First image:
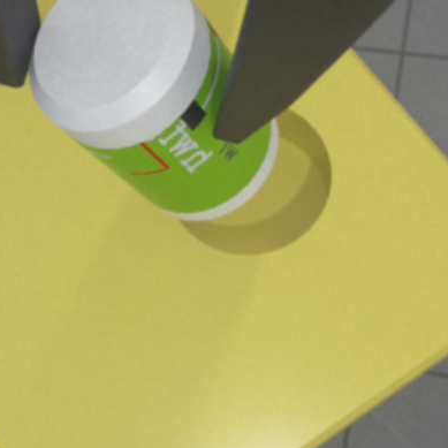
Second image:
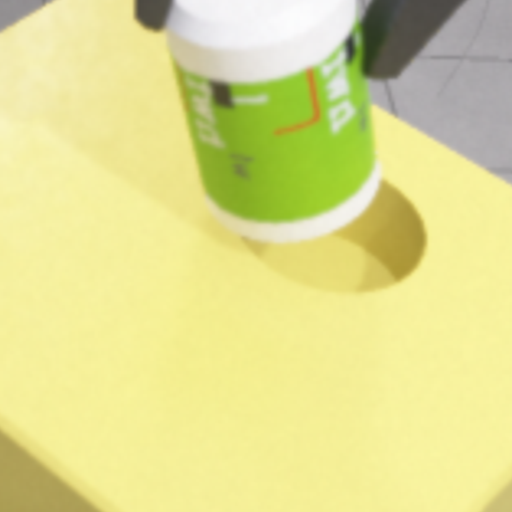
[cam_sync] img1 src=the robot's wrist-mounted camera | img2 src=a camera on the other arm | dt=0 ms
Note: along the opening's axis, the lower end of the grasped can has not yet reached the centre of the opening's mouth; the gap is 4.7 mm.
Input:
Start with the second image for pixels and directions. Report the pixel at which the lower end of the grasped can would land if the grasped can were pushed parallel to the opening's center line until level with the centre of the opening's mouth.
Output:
[286, 217]
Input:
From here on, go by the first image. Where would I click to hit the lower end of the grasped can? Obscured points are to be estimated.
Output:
[210, 155]
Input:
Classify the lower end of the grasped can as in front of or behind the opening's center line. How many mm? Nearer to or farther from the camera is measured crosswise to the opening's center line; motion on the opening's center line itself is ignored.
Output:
Behind, 2.5 mm
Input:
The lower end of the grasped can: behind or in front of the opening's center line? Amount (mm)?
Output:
Behind, 2.5 mm
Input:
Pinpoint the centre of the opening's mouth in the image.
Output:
[248, 176]
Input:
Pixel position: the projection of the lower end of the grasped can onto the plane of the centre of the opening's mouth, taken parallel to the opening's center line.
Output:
[212, 166]
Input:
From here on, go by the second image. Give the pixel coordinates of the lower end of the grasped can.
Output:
[293, 190]
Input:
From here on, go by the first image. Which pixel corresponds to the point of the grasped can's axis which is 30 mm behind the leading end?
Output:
[118, 57]
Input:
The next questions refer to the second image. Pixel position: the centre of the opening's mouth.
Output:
[330, 223]
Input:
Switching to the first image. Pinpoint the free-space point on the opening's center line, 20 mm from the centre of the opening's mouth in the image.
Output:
[243, 124]
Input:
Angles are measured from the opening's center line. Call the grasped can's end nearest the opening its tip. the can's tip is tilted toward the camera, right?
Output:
yes
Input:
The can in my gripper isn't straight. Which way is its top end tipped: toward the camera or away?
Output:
Away from the camera.
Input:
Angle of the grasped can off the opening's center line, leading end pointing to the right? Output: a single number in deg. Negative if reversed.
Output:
17
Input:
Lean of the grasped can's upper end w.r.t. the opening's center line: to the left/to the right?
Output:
Left
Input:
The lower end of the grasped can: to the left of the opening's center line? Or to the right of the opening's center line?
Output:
Left
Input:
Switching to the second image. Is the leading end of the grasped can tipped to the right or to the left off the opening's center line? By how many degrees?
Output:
Right, 18°
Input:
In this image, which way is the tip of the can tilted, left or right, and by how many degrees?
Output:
Right, 18 degrees
